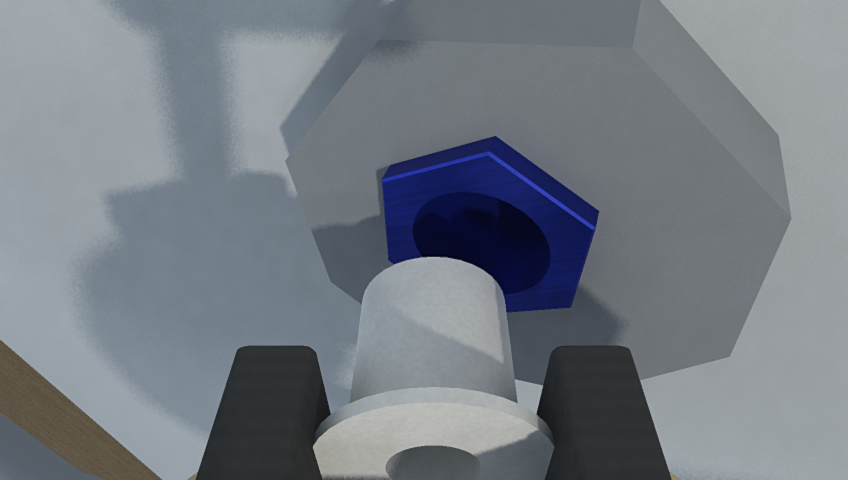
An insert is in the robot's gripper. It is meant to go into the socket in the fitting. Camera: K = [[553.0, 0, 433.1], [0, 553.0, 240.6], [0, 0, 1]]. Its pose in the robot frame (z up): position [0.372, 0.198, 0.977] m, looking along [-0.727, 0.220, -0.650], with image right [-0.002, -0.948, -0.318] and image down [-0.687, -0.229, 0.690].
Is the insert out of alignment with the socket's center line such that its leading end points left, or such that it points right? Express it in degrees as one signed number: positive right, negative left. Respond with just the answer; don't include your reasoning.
-17.1

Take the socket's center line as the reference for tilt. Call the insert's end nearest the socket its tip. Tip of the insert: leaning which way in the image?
Left

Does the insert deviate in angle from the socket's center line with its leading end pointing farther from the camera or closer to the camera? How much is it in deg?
8.3° farther

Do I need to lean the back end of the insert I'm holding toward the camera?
No.

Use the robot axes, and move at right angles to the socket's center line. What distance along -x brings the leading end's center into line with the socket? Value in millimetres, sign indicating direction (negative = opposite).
-6

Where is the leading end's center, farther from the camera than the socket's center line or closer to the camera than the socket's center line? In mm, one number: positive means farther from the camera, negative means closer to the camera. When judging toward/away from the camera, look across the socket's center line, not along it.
7

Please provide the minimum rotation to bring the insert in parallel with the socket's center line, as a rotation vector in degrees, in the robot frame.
[-18, -4, 0]

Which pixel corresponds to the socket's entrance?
(479, 247)

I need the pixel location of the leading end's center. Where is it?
(433, 307)

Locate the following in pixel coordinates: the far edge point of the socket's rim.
(462, 287)

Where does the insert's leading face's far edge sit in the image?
(420, 350)

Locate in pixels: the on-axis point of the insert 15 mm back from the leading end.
(433, 383)

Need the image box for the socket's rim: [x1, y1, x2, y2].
[413, 192, 550, 294]

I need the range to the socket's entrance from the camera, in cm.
9.7 cm

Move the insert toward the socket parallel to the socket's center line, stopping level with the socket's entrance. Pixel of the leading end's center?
(452, 263)

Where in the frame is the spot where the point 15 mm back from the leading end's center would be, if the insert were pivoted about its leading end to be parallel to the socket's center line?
(402, 382)
